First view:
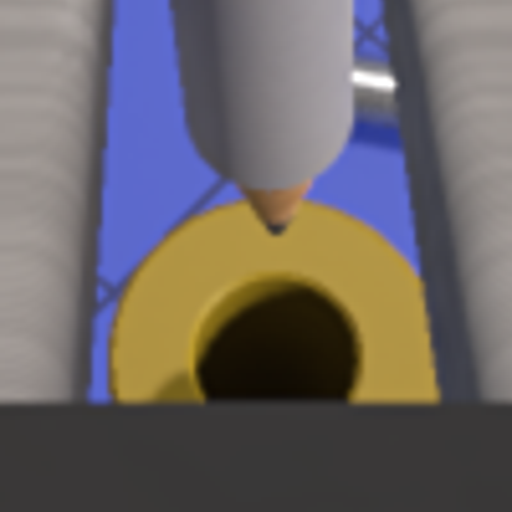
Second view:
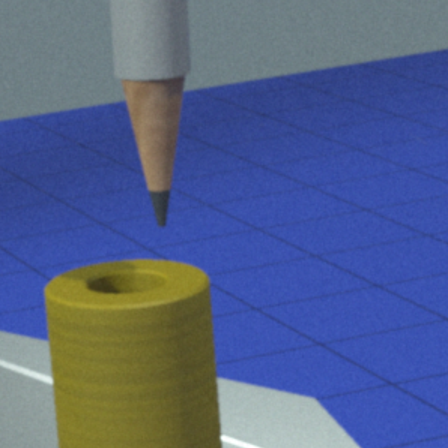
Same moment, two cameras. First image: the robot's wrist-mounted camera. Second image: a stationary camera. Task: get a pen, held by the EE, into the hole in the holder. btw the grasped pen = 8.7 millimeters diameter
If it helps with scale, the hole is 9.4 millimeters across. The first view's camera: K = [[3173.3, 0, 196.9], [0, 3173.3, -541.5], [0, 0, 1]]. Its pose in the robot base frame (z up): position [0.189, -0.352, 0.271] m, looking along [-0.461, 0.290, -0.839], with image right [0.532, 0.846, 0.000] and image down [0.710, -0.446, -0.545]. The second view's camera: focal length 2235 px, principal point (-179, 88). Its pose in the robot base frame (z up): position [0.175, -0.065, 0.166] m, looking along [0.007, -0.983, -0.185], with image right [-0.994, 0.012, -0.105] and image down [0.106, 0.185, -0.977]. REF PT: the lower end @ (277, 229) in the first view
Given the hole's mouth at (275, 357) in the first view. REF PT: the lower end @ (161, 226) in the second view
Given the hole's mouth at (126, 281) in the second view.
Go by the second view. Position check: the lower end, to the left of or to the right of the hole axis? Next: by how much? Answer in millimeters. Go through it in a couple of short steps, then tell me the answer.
Lower end at (161, 226), hole at (126, 281)
Gap along the axis ≈ 7.0 mm
Pushed straight in, it lands at (166, 283)
Its miss has a component of 39.9 px right
Scale that way ≈ 8.63 px/mm
Offset = 39.9 / 8.63 = 4.6 mm
Answer: 4.6 mm right
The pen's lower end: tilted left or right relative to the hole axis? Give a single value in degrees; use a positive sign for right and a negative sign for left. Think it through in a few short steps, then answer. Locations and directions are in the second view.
Lower end at (161, 226)
20 mm back along its center line: (151, 56)
If it were straight, that would be at (148, 57)
The difference has a component of 3.5 px right
At about 8.84 px/mm, that's 3.5 / 8.84 = 0.4 mm
Its top leans asin(0.4 / 20) = 1° that way, so its lower end points left
Answer: -1
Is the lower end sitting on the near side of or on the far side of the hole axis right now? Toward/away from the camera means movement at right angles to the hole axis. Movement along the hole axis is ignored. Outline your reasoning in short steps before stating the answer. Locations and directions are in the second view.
The second view: lower end at (161, 226), hole at (126, 281)
The first view: lower end at (277, 229), hole at (275, 357)
Let g be the gap along the axis, d the offset away from the second view's camera, and s the offset to the right in the second view
s ≈ 4.6 mm
In the second view it looks 6.1 mm out along the axis: 0.96 g + 0.28 d = 6.1
In the first view it looks -0.4 mm across the axis (right is positive): -0.87 d - 0.49 s = -0.4
Solving: g = 7.0 mm, d = -2.1 mm
Answer: Near side
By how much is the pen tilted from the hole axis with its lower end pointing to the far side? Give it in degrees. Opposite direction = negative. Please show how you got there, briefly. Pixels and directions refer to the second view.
If it were straight, the pen would be seen about 75° from end-on
It's seen about 77° from end-on
Its top leans 77 - 75 = 2° to the far side, so its lower end points to the near side
Answer: -2
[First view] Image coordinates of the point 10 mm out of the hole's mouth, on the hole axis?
(279, 300)
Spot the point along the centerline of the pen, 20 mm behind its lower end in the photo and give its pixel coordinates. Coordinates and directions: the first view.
(267, 94)
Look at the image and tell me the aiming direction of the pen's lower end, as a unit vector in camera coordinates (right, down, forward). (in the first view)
[0.05, 0.55, 0.84]
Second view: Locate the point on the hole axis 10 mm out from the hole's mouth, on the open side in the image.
(119, 199)
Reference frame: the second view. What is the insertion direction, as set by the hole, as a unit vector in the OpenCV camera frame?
[0.11, 0.98, 0.19]
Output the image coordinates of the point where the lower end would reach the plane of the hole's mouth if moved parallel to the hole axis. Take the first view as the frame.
(274, 270)
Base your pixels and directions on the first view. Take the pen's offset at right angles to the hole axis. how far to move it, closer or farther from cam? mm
closer, 5.1 mm
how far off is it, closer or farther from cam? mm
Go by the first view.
farther, 5.1 mm
